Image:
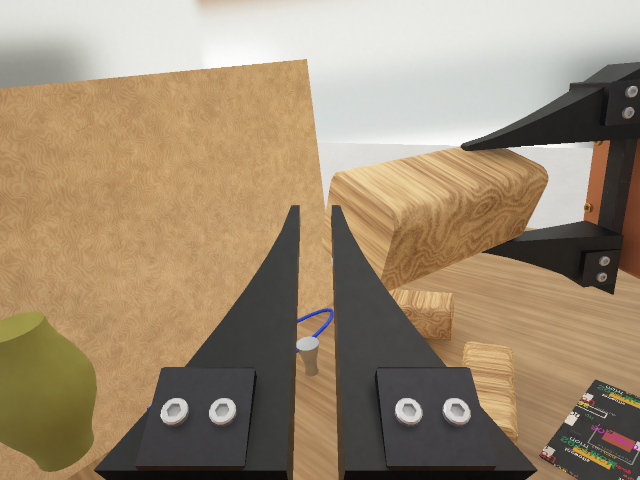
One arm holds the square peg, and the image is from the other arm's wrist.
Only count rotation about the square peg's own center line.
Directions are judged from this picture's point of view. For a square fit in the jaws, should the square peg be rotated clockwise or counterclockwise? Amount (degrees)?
20° counterclockwise
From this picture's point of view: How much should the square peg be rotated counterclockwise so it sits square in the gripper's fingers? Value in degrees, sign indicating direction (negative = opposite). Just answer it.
20
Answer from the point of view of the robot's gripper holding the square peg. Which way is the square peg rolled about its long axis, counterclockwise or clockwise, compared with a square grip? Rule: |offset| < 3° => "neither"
counterclockwise
